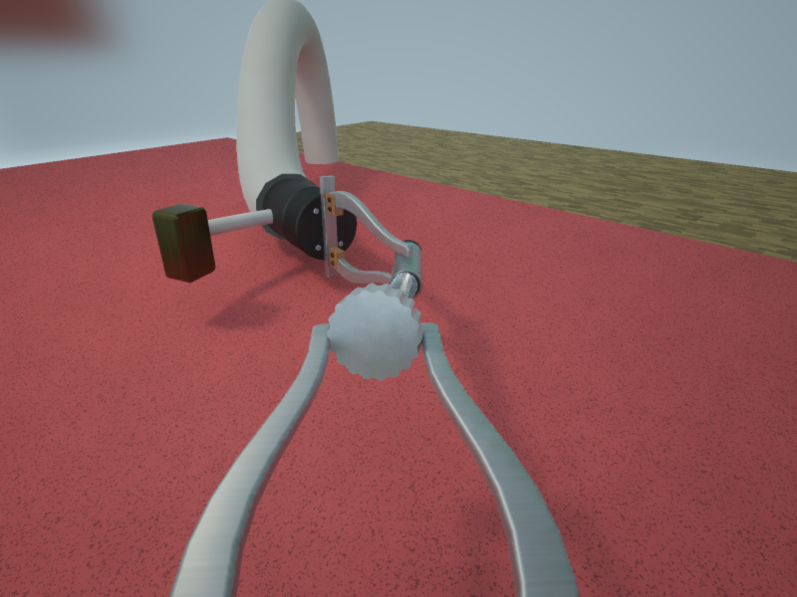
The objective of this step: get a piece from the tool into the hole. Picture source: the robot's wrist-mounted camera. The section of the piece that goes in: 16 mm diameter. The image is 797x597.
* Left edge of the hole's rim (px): (392, 284)
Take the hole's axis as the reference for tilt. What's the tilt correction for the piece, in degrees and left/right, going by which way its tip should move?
7° left
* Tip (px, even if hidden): (405, 284)
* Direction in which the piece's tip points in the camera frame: [0.16, -0.26, 0.95]
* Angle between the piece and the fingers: 24°
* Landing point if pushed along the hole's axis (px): (405, 283)
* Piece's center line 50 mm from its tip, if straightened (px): (402, 324)
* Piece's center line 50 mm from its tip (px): (391, 307)
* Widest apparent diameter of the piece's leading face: 23 px
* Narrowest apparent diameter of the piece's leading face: 22 px
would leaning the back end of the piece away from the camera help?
yes
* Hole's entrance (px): (406, 285)
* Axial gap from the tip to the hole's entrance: 2.3 mm
